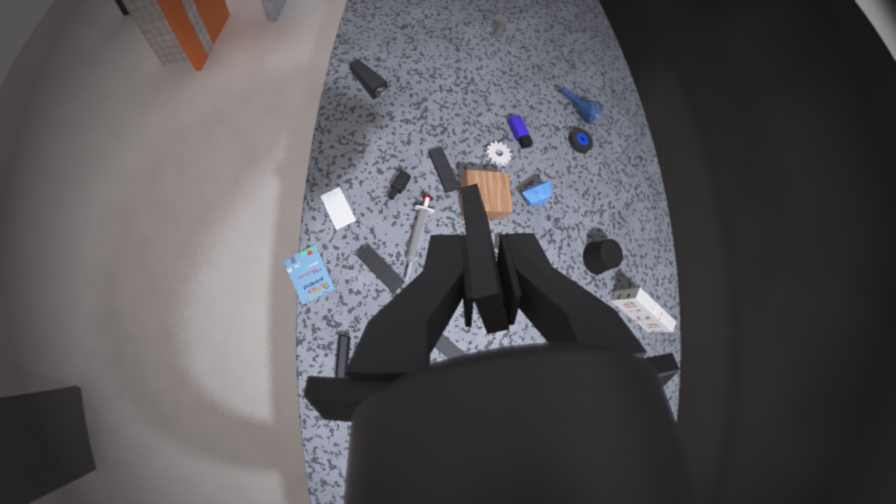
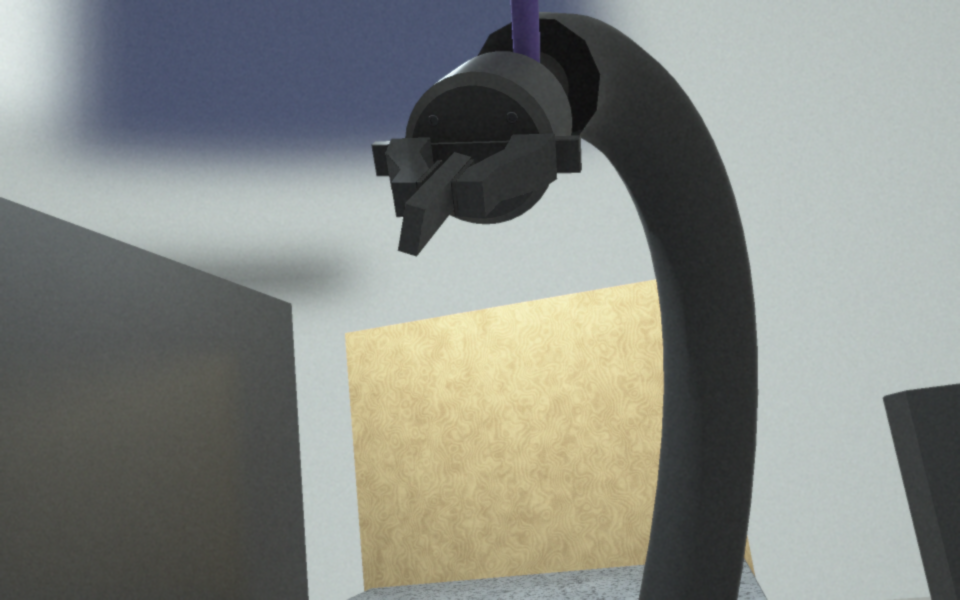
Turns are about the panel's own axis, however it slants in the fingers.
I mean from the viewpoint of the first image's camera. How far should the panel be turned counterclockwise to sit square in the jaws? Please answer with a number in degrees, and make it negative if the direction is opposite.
-18
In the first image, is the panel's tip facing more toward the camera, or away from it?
Away
